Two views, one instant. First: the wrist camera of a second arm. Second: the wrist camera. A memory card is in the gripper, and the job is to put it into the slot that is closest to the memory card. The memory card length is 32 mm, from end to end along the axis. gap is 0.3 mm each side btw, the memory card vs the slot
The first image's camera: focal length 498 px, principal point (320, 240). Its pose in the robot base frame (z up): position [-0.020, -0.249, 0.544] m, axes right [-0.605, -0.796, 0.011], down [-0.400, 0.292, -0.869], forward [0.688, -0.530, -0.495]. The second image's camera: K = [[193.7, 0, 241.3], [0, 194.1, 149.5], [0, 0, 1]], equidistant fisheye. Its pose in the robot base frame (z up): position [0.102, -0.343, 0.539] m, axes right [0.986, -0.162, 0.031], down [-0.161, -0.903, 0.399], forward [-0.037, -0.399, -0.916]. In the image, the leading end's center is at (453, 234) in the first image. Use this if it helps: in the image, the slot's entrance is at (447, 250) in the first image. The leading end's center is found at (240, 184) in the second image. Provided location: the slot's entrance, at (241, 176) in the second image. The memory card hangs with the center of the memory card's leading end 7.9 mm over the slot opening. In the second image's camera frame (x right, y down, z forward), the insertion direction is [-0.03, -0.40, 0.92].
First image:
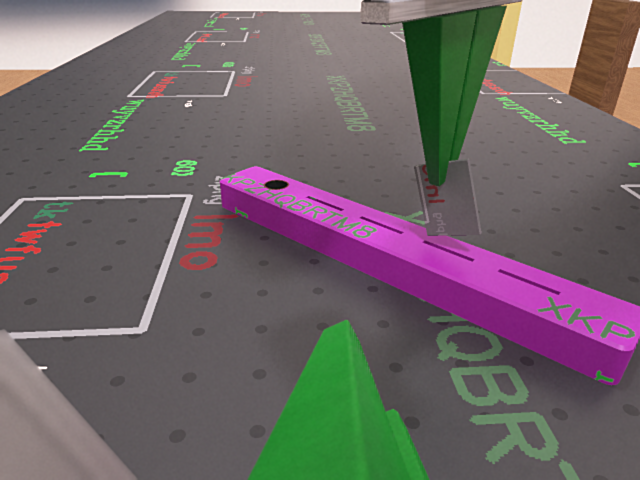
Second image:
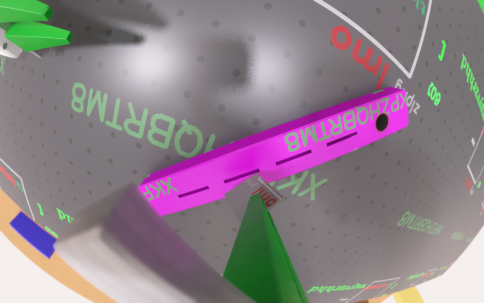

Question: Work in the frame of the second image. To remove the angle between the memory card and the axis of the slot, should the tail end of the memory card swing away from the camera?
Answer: yes
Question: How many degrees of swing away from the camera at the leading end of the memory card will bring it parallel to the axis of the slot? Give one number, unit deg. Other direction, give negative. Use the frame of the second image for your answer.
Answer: -6
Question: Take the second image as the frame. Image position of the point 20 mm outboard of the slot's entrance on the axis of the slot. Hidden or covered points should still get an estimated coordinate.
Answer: (242, 194)
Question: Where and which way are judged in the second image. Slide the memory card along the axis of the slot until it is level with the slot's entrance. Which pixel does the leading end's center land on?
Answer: (240, 178)
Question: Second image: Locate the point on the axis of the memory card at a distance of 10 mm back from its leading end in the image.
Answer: (246, 192)
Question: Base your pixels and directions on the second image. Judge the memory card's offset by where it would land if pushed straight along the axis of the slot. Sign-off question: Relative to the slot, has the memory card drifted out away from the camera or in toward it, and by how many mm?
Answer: Out away from the camera, 1.3 mm
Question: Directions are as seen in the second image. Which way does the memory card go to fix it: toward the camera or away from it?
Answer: Toward the camera, 1.3 mm.
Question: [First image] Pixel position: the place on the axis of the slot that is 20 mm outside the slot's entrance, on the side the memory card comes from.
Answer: (454, 209)
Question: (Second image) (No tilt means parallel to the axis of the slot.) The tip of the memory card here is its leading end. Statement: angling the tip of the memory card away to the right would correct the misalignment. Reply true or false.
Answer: true
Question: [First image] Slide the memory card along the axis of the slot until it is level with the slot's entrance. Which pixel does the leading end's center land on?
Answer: (451, 250)
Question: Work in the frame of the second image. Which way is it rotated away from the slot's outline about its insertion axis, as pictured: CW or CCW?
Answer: CCW
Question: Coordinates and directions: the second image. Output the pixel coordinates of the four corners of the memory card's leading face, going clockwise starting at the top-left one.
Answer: (223, 194), (256, 172), (257, 175), (225, 196)
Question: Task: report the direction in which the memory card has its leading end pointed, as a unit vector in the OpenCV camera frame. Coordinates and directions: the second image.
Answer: [-0.35, -0.26, 0.90]
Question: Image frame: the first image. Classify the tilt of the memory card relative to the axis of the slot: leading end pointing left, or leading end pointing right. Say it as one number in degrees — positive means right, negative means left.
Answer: 18
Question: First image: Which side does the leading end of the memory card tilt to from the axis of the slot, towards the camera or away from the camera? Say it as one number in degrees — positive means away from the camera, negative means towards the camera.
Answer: -9
